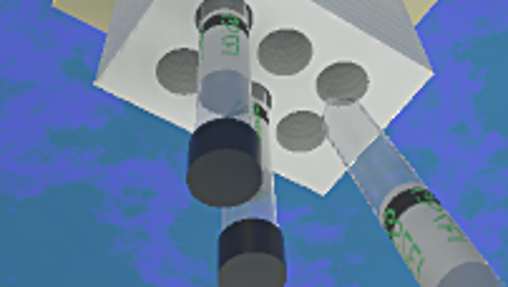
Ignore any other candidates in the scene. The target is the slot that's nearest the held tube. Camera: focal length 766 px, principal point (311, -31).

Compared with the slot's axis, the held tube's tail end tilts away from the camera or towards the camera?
Towards
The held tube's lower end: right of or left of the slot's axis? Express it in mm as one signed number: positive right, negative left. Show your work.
Leading end at (331, 102), slot at (342, 84)
Gap along the axis ≈ 4.7 mm
Pushed straight in, it lands at (328, 88)
Its miss has a component of 14.2 px left
Scale that way ≈ 4.85 px/mm
Offset = 14.2 / 4.85 = 2.9 mm
Answer: -2.9
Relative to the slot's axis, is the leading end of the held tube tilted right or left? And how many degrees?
Left, 12°
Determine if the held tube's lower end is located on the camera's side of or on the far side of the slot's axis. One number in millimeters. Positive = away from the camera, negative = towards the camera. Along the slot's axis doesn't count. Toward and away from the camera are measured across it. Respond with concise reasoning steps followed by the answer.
Leading end at (331, 102), slot at (342, 84)
Gap along the axis ≈ 4.7 mm
Pushed straight in, it lands at (328, 88)
Its miss has a component of 1.2 px away from the camera
Scale that way ≈ 3.95 px/mm
Offset = 1.2 / 3.95 = 0.3 mm
Answer: +0.3
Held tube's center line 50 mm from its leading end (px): (436, 250)
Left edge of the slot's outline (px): (315, 90)
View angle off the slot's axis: 36°
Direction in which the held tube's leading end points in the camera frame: [-0.27, -0.25, 0.93]
